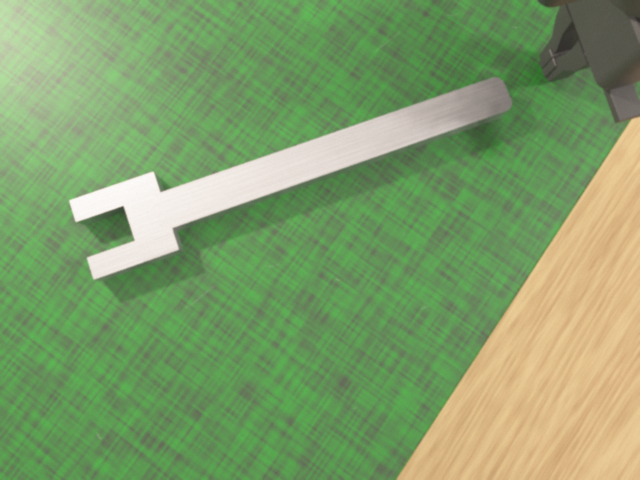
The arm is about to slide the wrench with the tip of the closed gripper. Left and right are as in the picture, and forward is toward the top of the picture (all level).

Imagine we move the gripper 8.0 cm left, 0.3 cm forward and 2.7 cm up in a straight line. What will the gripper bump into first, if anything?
Nothing
